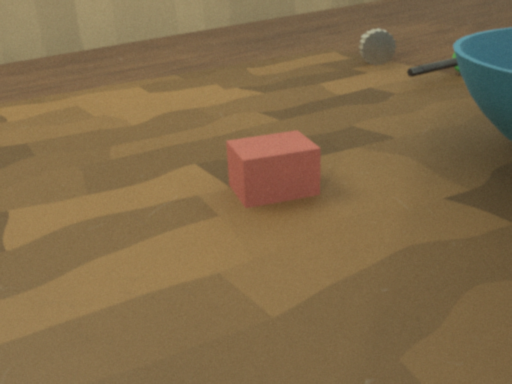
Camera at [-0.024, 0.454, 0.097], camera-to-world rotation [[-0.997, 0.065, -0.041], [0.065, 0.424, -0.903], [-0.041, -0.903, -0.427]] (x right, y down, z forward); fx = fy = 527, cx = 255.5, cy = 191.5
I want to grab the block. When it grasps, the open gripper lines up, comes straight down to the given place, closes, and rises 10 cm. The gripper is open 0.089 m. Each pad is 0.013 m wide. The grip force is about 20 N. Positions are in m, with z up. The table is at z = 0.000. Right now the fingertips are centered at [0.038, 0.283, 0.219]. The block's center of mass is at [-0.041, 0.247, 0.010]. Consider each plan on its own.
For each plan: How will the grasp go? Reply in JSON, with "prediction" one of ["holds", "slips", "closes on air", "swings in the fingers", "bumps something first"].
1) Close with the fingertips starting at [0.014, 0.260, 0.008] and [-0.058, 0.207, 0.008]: {"prediction": "slips"}
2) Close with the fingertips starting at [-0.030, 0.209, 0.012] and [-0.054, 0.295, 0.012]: {"prediction": "holds"}
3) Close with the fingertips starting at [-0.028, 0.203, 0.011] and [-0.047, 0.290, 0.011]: {"prediction": "holds"}
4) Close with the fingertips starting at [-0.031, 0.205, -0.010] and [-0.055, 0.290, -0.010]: {"prediction": "bumps something first"}
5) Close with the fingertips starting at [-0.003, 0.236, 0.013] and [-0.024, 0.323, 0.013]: {"prediction": "closes on air"}
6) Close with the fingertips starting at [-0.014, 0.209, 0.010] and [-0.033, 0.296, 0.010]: {"prediction": "holds"}
